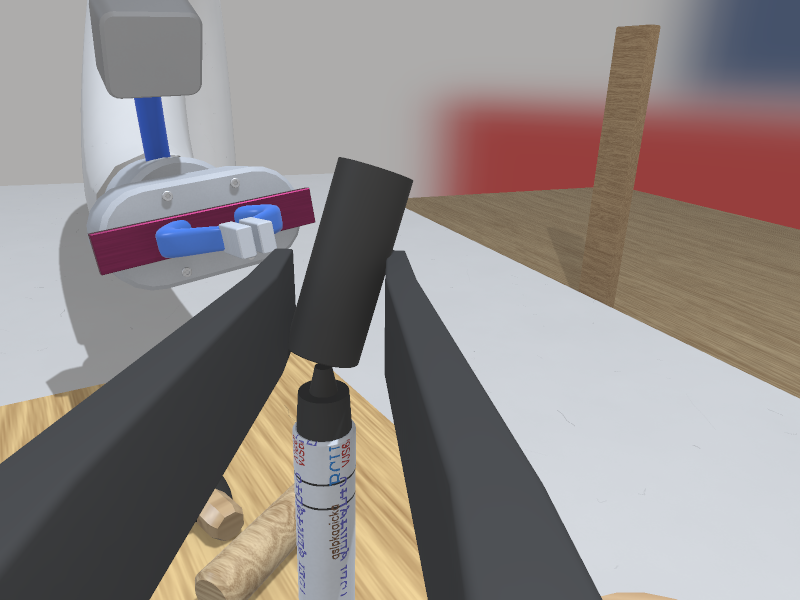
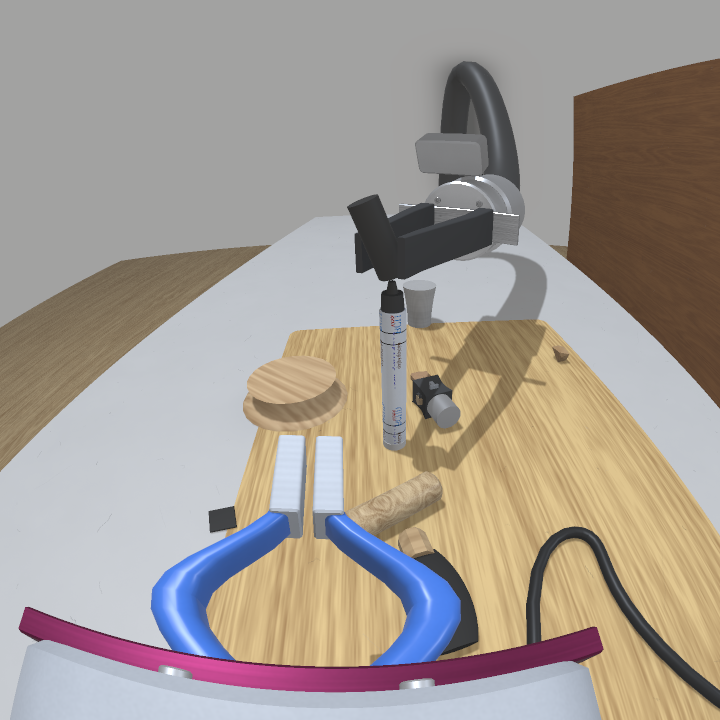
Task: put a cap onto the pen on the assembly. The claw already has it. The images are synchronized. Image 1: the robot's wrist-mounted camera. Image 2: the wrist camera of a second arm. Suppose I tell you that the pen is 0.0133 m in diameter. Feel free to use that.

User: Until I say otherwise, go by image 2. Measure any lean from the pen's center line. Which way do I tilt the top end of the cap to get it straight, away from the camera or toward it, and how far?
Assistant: Away from the camera, 4 degrees
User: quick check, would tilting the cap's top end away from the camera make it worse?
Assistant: no
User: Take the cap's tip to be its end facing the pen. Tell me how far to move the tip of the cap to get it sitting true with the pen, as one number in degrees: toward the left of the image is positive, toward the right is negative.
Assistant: 19°
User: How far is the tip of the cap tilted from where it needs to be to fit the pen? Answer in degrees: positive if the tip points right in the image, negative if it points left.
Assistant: +19°
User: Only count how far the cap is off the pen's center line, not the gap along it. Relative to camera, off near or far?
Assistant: Far
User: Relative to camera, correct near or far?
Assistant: Near
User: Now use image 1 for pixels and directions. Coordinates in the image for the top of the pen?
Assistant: (323, 365)
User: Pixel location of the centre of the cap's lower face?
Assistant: (322, 354)
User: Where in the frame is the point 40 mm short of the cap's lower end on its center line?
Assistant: (372, 181)
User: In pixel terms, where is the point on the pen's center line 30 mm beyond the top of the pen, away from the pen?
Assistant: (321, 239)
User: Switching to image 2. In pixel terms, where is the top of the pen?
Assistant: (391, 281)
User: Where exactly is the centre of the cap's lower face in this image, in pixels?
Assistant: (393, 273)
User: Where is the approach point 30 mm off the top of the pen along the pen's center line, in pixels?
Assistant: (390, 226)
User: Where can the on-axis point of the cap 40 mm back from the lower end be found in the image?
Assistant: (364, 205)
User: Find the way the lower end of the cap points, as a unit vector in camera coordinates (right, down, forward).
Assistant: [0.39, 0.79, 0.47]
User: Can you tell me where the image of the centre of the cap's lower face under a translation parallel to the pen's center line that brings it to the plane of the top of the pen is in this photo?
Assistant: (393, 280)
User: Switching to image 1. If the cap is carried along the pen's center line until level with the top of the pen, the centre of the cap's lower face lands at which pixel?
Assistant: (322, 369)
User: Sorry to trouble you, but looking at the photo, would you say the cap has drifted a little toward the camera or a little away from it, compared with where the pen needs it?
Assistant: toward
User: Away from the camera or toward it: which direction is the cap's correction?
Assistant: Away from the camera.
